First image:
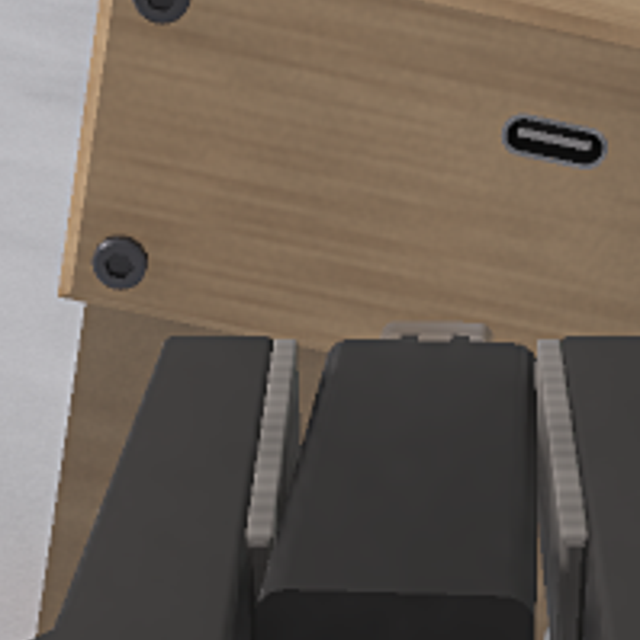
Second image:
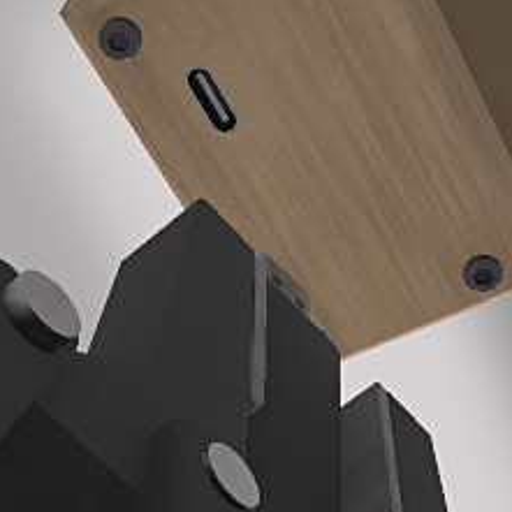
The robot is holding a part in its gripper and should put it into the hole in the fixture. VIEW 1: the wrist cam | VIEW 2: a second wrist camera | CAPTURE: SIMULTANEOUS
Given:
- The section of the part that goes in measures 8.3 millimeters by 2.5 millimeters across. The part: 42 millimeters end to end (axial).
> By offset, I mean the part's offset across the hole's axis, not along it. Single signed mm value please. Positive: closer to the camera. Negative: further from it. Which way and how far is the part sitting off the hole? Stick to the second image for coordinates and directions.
-3
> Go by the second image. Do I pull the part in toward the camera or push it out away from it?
Pull it in toward the camera, 3 mm.
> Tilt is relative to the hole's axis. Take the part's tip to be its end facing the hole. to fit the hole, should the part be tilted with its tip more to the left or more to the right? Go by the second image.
right
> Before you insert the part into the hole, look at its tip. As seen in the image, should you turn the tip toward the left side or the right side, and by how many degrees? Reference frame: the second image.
The right side, 2 degrees
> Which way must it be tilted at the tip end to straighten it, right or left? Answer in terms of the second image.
right
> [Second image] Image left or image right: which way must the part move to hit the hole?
Image left
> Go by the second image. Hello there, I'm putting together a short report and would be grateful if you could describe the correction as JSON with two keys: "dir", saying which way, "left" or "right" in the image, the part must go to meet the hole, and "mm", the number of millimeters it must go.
{"dir": "left", "mm": 11}
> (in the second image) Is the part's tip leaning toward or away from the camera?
It's leaning toward the camera.
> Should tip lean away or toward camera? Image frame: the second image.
away
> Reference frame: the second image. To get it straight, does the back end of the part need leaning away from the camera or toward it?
Toward the camera
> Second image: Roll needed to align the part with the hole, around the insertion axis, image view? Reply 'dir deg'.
cw 12
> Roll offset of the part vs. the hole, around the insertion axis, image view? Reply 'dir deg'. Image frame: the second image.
ccw 12
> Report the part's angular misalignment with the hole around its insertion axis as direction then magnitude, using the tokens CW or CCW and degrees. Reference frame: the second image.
CCW 12
